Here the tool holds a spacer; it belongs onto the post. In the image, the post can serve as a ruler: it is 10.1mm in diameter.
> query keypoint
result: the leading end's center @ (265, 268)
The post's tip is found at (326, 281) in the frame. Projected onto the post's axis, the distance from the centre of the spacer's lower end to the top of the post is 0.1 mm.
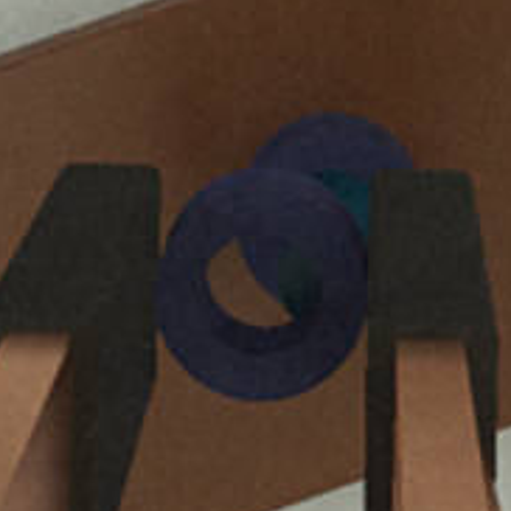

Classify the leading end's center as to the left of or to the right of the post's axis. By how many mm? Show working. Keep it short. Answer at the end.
Leading end at (265, 268), post at (326, 281)
Gap along the axis ≈ 0.1 mm
Pushed straight on, it lands at (265, 267)
Its miss has a component of 62.3 px left
Scale that way ≈ 9.81 px/mm
Offset = 62.3 / 9.81 = 6.4 mm
Answer: left, 6.4 mm

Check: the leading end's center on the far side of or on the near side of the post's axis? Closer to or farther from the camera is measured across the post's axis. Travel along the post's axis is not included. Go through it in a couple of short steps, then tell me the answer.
Leading end at (265, 268), post at (326, 281)
Gap along the axis ≈ 0.1 mm
Pushed straight on, it lands at (265, 267)
Its miss has a component of 7.1 px to the near side
Scale that way ≈ 9.78 px/mm
Offset = 7.1 / 9.78 = 0.7 mm
Answer: near side
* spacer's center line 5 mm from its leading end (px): (261, 294)
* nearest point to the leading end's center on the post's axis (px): (326, 282)
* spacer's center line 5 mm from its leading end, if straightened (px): (261, 294)
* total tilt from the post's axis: 0°
